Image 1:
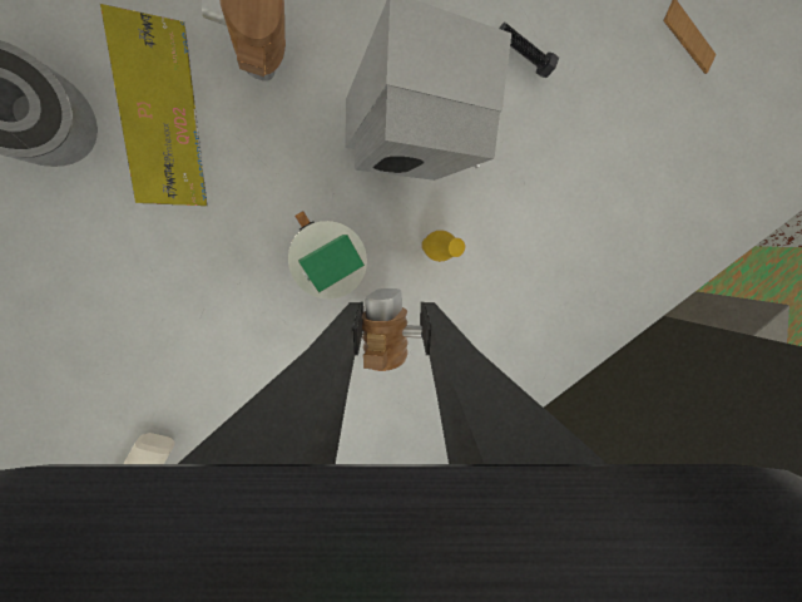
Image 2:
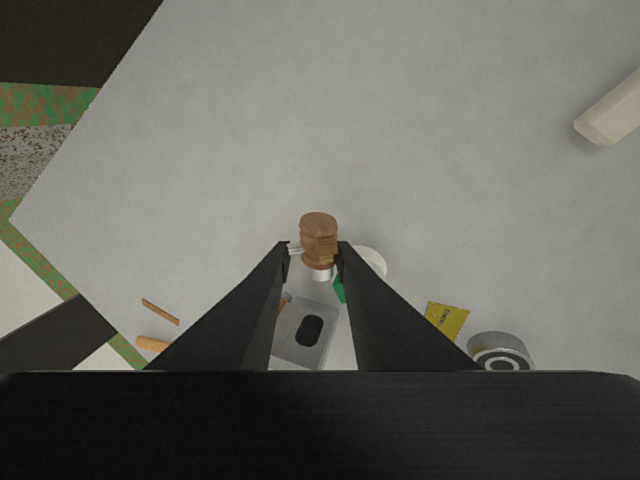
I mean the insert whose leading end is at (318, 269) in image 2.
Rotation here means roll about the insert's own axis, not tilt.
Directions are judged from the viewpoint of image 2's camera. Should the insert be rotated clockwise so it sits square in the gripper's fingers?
Yes
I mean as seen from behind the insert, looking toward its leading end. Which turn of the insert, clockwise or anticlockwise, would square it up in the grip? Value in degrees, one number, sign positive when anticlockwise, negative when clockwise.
-15
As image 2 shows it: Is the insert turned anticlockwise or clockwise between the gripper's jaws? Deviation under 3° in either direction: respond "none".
Anticlockwise
